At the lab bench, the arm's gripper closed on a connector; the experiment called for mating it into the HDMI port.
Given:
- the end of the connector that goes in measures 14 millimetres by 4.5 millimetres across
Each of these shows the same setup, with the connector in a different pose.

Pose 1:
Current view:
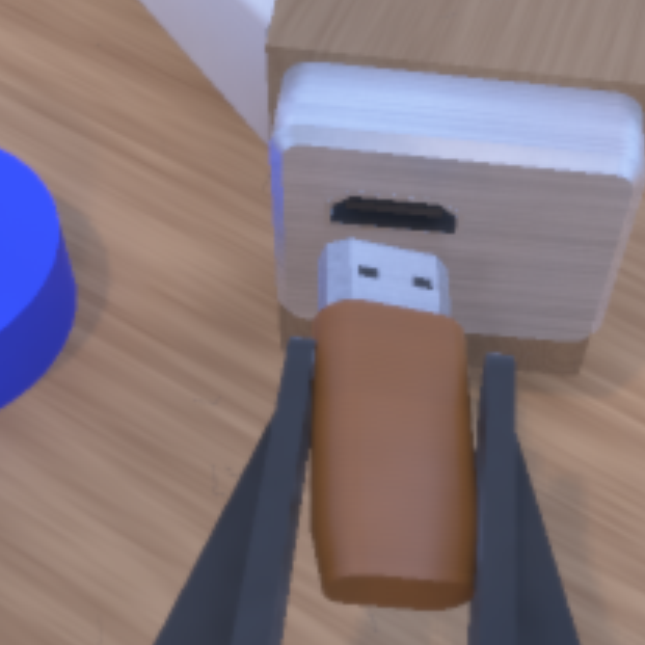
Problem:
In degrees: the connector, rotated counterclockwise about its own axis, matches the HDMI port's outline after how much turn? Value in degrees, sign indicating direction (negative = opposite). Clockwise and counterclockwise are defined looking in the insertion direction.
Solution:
+18.5

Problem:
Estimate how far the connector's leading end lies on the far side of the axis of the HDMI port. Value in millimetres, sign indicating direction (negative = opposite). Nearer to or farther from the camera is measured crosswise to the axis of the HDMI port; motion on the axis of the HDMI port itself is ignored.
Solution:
-3.5
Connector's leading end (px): [386, 257]
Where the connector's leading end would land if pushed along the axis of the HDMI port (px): [393, 194]
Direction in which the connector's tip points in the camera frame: [-0.08, -0.80, 0.60]

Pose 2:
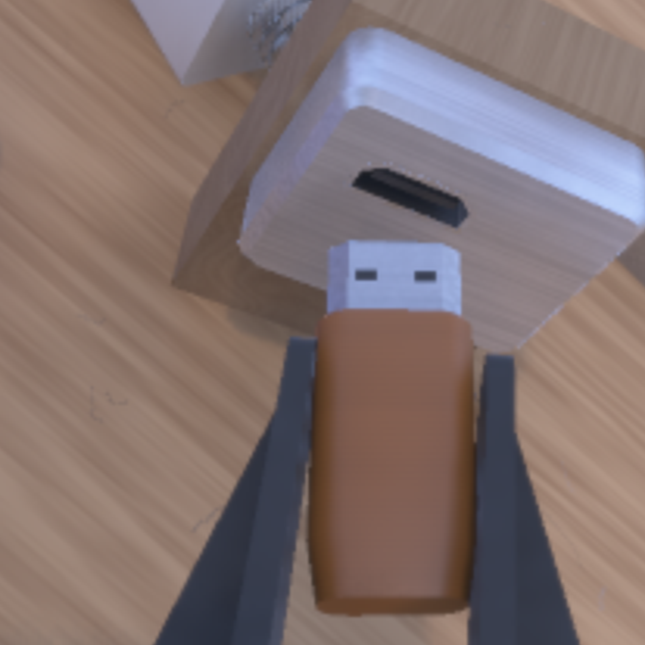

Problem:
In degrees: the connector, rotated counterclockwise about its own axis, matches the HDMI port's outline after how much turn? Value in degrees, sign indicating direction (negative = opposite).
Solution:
-24.3

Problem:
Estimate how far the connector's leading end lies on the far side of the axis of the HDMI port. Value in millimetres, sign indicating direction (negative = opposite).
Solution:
-6.3
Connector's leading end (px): [394, 251]
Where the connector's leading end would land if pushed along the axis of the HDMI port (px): [404, 157]
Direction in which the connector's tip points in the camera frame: [-0.04, -0.86, 0.50]

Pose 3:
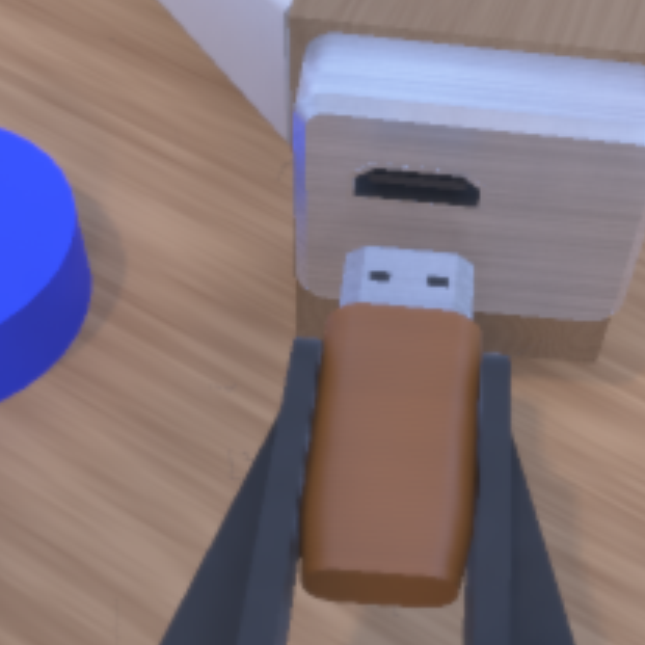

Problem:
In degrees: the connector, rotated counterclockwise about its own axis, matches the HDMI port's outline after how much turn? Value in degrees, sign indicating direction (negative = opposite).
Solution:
0.0

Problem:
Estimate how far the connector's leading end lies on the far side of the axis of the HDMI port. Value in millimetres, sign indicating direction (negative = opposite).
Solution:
0.0
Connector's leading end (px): [410, 261]
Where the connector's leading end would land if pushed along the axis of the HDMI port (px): [417, 186]
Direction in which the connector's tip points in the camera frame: [0.03, -0.77, 0.64]

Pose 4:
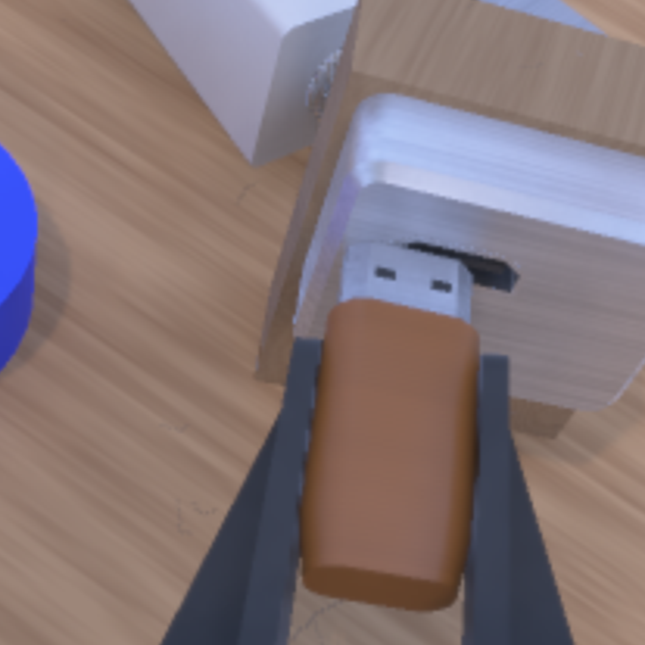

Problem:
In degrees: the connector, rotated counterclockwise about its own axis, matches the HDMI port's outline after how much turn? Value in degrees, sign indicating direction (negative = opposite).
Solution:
+0.6

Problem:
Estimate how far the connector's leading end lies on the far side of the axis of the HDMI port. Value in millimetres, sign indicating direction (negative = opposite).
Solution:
-0.3
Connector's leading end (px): [410, 261]
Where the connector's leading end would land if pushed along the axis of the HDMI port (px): [410, 260]
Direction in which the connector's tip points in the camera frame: [0.03, -0.77, 0.64]

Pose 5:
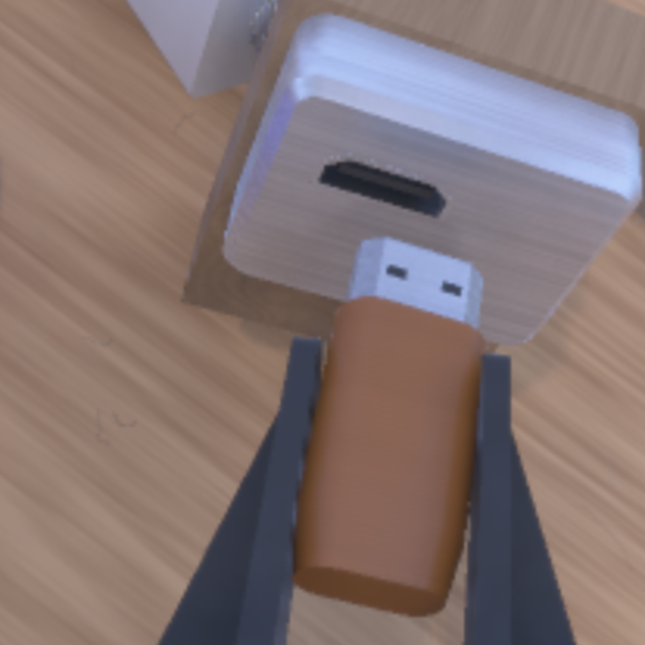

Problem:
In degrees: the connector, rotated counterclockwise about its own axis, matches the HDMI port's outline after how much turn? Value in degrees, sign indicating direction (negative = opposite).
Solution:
-1.0

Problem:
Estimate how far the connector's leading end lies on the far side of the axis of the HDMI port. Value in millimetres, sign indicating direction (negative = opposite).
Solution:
+0.8
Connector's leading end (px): [422, 260]
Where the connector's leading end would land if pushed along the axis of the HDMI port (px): [428, 196]
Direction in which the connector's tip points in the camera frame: [0.09, -0.78, 0.61]
